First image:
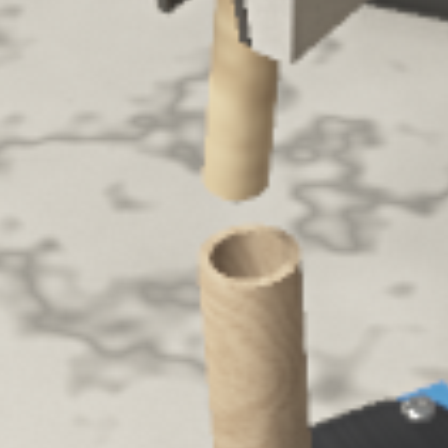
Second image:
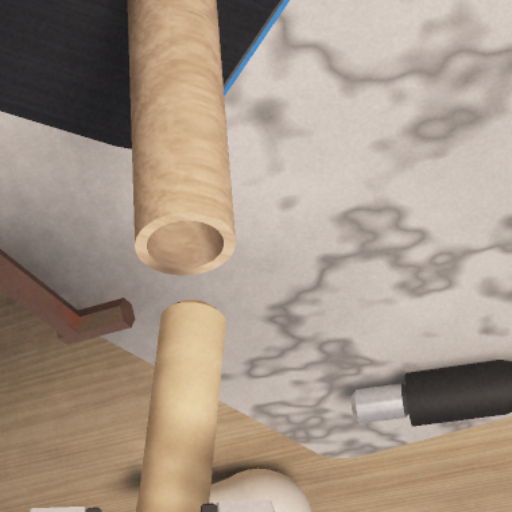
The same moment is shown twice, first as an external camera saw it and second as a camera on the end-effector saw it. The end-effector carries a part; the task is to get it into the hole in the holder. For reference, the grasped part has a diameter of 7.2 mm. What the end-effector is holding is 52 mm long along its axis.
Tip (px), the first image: (235,186)
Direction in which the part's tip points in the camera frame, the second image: [0.09, -0.91, 0.40]
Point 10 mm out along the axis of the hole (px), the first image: (244,182)
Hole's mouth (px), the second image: (185,245)
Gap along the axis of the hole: 9.7 mm
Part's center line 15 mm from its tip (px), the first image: (244,76)
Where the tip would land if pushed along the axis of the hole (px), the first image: (240,257)
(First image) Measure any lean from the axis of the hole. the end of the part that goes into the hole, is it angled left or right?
left
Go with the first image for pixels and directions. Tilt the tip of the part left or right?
Right
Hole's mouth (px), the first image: (249,255)
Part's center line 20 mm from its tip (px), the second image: (176,479)
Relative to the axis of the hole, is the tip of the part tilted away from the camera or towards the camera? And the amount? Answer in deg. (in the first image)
Away, 5 degrees
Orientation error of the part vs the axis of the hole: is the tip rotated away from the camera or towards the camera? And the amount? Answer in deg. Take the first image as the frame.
Away, 5 degrees
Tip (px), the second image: (194,312)
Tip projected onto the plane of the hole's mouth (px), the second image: (190,240)
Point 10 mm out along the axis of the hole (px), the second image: (189,319)
